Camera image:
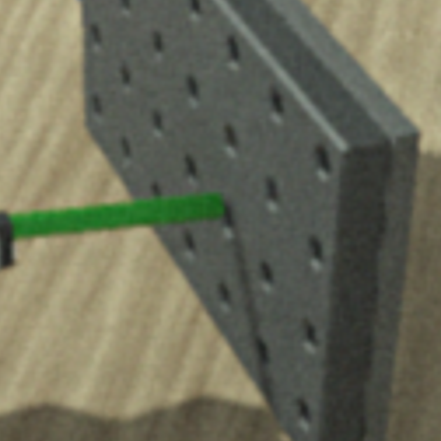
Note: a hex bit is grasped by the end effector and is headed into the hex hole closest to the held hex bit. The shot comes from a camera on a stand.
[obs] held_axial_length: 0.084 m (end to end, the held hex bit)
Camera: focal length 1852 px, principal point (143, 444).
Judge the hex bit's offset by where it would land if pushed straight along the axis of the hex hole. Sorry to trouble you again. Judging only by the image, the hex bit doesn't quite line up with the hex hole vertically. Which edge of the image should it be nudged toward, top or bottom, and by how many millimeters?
Bottom, 5.0 mm
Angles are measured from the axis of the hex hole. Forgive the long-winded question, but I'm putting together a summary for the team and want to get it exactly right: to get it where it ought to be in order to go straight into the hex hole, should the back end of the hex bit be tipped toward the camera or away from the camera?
Toward
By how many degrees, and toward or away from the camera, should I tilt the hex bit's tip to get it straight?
7 degrees, away from the camera.
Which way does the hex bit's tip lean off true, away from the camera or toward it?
Toward
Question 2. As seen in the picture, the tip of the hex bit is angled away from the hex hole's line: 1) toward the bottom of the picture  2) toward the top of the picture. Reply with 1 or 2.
1
